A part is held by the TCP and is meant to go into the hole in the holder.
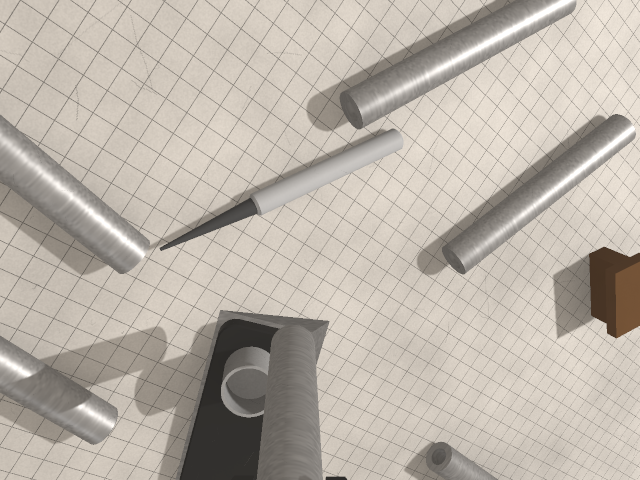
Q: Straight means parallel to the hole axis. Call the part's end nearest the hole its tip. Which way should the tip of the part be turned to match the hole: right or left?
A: Left
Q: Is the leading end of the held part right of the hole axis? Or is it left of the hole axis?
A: right
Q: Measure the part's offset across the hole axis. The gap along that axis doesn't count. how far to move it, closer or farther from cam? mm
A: farther, 21 mm
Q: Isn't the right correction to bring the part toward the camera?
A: No
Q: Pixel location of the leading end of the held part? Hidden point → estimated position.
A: (292, 345)
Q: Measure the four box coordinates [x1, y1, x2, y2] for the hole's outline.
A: [224, 368, 274, 414]
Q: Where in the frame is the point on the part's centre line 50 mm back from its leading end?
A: (291, 412)
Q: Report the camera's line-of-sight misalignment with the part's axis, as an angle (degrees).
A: 22°
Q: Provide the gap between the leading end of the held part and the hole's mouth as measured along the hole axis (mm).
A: 7 mm
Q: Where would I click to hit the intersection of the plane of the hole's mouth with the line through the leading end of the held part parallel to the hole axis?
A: (292, 338)
